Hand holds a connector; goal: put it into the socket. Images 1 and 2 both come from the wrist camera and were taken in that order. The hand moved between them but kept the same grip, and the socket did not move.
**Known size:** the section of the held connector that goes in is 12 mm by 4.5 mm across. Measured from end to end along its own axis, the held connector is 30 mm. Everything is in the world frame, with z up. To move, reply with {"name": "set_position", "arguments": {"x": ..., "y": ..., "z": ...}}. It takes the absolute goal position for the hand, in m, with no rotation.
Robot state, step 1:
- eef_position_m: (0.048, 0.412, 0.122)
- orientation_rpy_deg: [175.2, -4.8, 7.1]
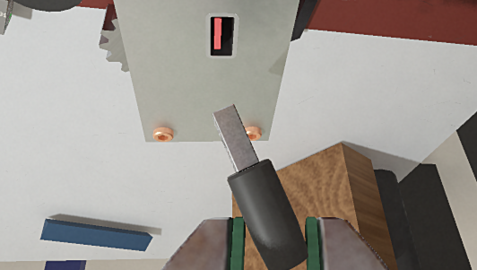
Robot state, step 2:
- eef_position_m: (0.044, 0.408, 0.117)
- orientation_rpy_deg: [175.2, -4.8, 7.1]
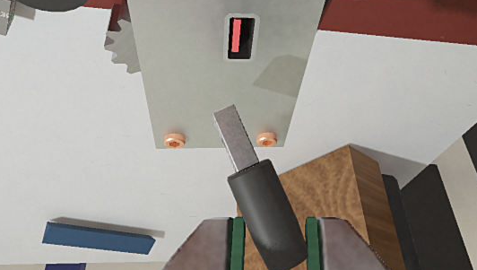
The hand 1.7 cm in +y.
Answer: {"name": "set_position", "arguments": {"x": 0.044, "y": 0.425, "z": 0.117}}
